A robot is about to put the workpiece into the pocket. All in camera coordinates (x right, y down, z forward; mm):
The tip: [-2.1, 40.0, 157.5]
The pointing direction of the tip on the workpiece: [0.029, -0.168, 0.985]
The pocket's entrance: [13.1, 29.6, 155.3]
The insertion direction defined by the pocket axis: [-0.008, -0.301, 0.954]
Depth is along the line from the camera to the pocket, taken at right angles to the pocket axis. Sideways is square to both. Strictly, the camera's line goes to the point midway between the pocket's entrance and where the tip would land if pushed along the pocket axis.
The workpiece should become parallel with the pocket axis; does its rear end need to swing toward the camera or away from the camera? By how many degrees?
away, 8°

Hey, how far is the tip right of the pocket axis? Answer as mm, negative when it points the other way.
-16.0

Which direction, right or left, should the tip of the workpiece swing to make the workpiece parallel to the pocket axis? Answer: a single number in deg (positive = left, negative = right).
1

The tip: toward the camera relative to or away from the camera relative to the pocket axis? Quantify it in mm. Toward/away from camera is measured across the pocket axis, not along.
away, 9.3 mm
